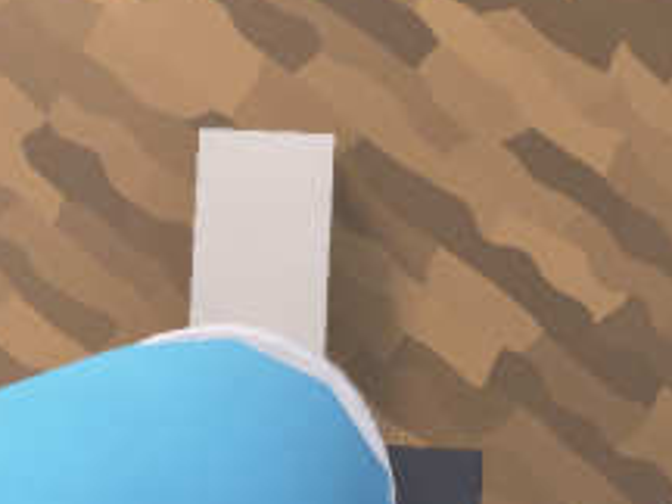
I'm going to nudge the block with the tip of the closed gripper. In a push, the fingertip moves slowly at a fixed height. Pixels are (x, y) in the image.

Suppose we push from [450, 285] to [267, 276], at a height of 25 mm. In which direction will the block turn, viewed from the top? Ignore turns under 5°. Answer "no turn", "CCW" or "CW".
CW
